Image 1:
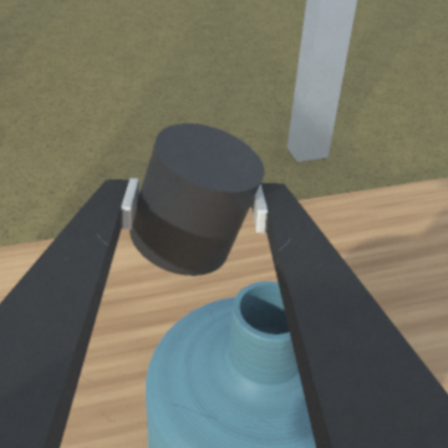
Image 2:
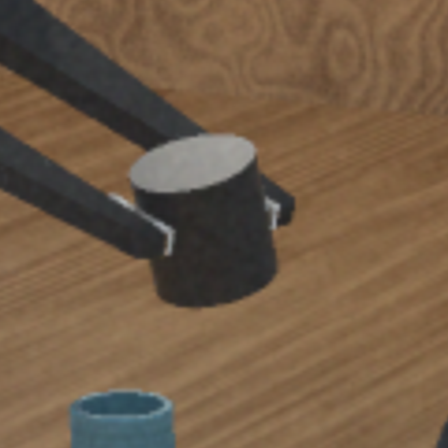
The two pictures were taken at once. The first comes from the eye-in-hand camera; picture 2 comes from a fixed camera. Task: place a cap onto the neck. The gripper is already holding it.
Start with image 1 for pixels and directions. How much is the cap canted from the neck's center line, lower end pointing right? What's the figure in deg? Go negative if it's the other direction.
-15
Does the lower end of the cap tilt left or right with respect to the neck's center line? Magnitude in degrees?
left, 15 degrees
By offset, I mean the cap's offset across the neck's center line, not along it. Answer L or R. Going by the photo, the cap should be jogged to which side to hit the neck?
R
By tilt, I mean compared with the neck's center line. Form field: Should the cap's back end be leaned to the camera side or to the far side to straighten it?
The back end should be leaned 2° to the camera side.
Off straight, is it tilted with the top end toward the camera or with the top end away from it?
Top away
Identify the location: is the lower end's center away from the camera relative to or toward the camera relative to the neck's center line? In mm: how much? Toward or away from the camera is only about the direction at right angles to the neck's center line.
away, 0.6 mm
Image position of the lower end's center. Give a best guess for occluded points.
(179, 238)
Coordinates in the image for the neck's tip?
(272, 308)
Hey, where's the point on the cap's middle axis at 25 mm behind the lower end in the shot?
(209, 157)
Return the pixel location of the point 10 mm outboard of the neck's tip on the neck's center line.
(275, 281)
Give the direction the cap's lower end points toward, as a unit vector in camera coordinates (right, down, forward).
[-0.28, 0.77, 0.57]
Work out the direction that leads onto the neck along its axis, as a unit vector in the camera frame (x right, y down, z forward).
[-0.01, 0.80, 0.60]
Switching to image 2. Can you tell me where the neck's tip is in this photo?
(121, 404)
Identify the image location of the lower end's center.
(217, 279)
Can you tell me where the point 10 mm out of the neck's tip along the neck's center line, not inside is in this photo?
(120, 356)
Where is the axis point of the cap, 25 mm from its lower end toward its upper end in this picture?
(192, 165)
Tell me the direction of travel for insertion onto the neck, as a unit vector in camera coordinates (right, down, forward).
[0.01, 0.91, 0.42]
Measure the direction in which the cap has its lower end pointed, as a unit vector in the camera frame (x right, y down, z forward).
[0.20, 0.79, 0.58]
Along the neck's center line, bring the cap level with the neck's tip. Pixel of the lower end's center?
(218, 382)
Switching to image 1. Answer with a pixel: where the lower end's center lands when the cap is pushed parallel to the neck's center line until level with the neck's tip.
(179, 298)
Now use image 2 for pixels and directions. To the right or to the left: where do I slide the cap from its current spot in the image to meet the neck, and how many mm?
To the left, 19.6 mm
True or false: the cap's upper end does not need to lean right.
false
